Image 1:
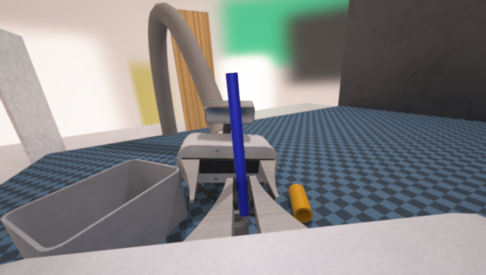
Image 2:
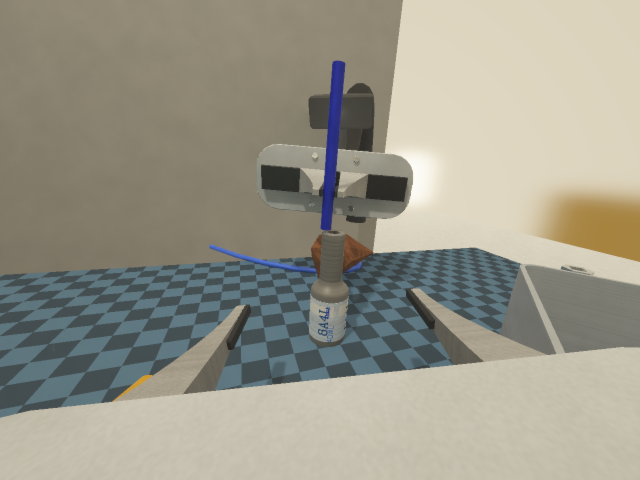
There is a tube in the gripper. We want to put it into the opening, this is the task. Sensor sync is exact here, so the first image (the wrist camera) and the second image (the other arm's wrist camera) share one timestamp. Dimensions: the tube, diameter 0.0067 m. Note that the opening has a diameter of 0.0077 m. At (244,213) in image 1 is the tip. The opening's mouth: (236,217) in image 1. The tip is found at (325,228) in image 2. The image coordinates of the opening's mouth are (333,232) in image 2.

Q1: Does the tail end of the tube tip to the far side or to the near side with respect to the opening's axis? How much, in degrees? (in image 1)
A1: Far side, 2°
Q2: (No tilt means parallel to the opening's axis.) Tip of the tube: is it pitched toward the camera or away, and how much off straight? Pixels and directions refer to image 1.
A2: Toward, 2°
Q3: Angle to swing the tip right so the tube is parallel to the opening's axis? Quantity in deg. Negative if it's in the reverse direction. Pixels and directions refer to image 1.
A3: -1
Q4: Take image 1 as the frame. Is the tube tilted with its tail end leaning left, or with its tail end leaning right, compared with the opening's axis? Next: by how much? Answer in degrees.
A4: Left, 1°
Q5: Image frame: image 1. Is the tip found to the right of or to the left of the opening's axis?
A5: Right
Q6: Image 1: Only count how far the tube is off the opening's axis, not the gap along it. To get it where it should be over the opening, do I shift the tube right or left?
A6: left
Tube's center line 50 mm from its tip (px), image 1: (237,140)
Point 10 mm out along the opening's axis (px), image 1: (235,204)
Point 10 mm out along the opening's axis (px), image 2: (335,216)
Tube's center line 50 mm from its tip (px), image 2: (332,141)
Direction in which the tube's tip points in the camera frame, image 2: [-0.08, 0.95, 0.31]
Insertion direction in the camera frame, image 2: [-0.07, 0.96, 0.28]
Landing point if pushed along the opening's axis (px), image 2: (325,232)
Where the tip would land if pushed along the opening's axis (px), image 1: (244,215)
